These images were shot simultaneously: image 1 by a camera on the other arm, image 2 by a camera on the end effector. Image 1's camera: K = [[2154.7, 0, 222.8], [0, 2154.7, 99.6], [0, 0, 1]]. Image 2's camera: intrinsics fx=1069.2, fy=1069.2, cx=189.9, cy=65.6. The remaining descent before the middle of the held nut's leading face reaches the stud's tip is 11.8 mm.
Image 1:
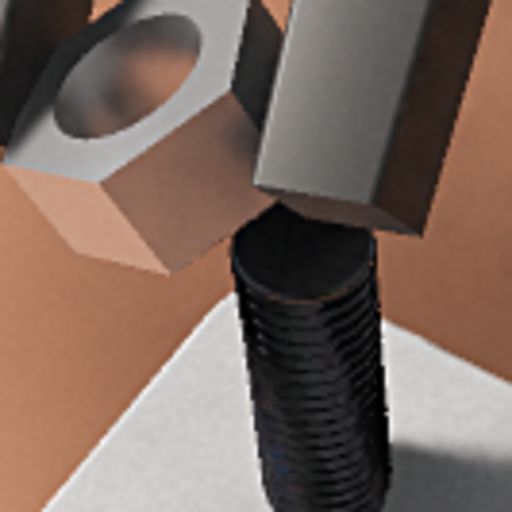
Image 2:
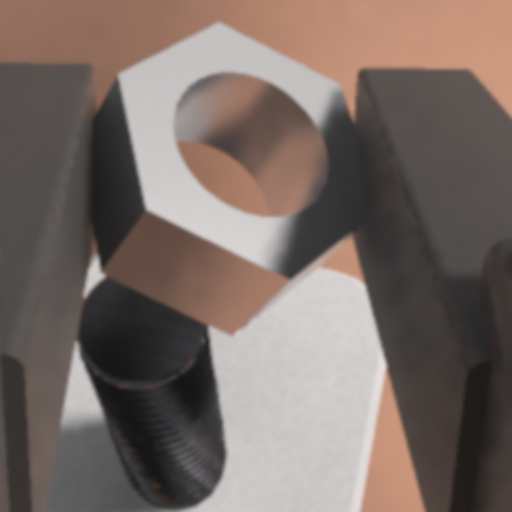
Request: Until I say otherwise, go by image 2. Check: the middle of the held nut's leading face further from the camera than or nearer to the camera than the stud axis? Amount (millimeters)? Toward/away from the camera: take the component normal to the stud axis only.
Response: Further, 3 mm
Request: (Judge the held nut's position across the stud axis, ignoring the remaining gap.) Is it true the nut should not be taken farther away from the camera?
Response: Yes
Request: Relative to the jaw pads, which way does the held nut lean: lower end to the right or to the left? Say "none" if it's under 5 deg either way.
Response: Left
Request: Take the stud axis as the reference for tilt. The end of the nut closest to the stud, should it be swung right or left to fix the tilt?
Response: It should be swung right.
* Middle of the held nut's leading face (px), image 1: (197, 169)
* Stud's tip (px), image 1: (302, 240)
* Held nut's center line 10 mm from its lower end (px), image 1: (128, 77)
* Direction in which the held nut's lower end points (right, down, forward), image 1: [0.50, 0.68, 0.54]
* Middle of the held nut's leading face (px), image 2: (199, 207)
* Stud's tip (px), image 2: (140, 321)
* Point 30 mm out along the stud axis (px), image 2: (89, 124)
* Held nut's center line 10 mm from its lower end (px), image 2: (251, 143)
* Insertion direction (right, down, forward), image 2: [0.07, 0.62, 0.78]
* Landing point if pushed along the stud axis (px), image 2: (208, 275)
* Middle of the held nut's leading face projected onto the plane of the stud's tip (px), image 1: (212, 264)
